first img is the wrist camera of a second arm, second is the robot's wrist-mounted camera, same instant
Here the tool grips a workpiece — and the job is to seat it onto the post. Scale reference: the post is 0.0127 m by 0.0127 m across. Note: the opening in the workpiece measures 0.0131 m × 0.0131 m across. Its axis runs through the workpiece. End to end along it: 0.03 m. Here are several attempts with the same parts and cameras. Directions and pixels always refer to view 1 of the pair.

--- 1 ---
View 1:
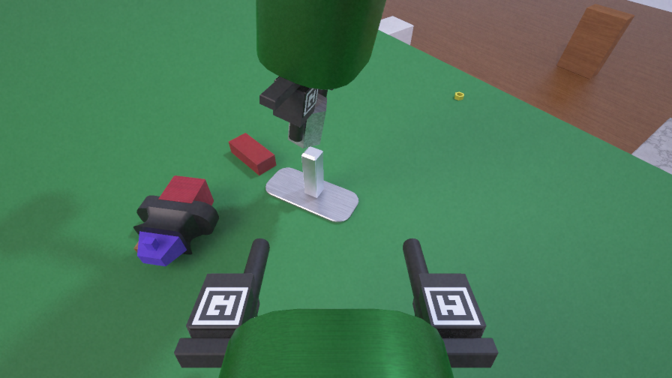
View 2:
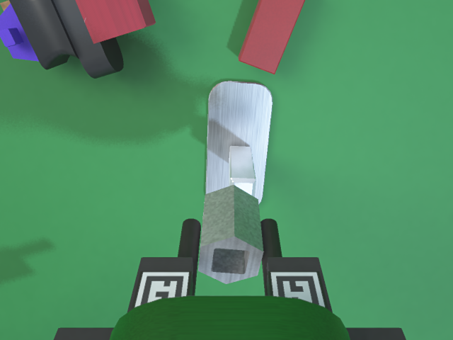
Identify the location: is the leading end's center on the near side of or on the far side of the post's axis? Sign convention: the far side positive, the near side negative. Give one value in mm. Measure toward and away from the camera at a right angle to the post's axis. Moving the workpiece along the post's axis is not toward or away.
-4.3
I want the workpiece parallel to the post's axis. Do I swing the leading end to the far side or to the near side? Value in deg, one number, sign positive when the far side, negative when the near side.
-5
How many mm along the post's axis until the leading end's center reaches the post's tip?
18.9 mm

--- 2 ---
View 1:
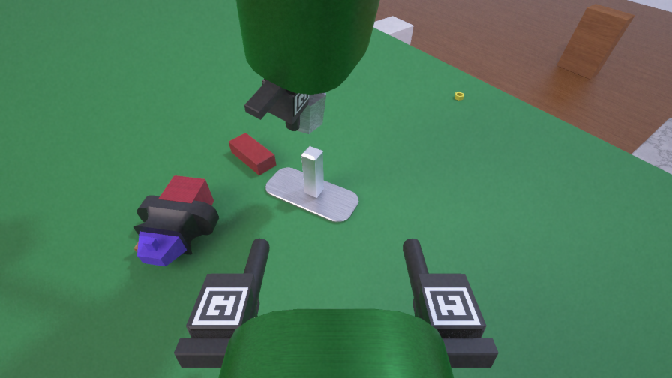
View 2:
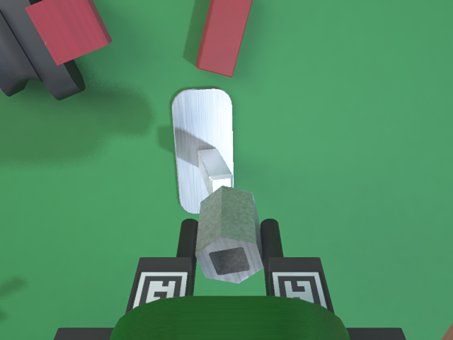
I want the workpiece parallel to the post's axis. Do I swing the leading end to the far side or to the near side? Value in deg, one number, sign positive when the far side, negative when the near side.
-17
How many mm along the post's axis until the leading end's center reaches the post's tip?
29.9 mm

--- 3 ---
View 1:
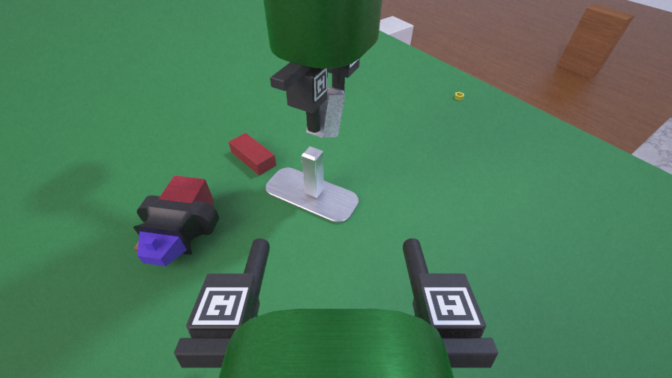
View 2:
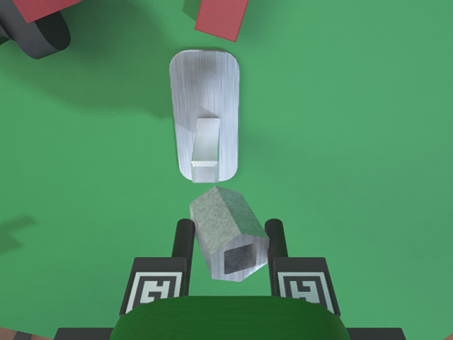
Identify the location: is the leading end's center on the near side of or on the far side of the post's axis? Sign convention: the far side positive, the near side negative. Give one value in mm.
1.6
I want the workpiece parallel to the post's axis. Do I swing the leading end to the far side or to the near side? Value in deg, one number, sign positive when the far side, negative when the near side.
17
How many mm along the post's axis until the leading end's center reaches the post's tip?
17.5 mm

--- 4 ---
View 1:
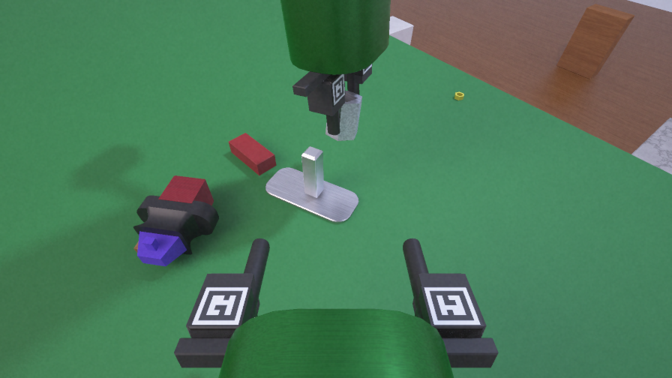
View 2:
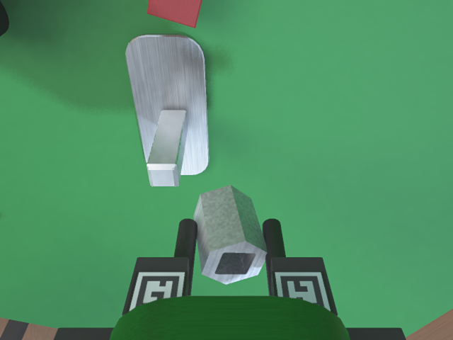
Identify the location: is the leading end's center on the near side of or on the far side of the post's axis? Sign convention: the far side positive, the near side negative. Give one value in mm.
15.9
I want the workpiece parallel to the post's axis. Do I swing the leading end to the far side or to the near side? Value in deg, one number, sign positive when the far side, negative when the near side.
9
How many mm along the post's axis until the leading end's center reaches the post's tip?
4.9 mm

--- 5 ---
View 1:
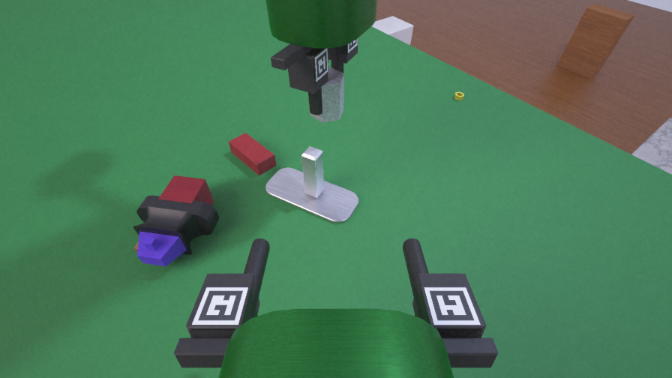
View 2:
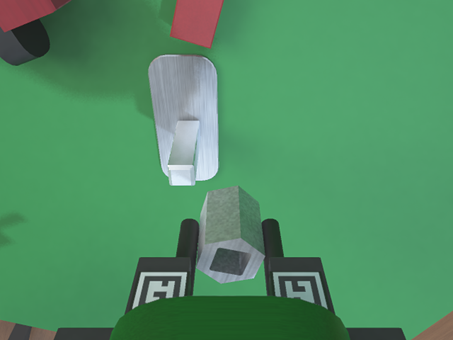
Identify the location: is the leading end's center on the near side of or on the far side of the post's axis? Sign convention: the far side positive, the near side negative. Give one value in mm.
19.9
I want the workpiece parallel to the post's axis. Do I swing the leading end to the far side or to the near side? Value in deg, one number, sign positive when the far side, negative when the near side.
1
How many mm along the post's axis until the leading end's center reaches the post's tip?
20.9 mm

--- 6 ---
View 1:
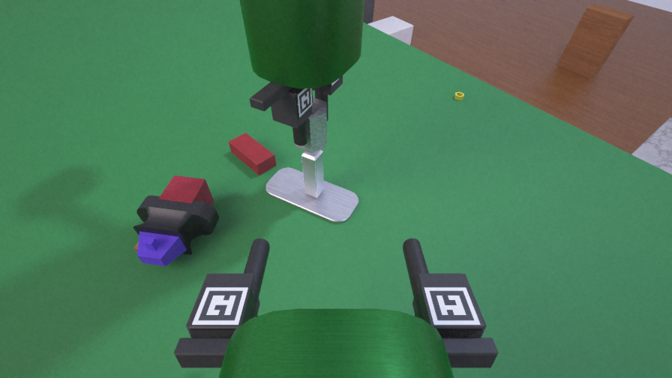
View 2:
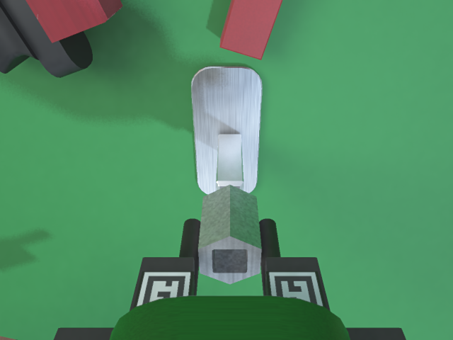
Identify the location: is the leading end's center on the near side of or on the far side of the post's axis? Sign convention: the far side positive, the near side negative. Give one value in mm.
0.0
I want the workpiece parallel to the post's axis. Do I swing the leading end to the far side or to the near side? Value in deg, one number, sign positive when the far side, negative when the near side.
0
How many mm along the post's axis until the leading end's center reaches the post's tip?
9.4 mm
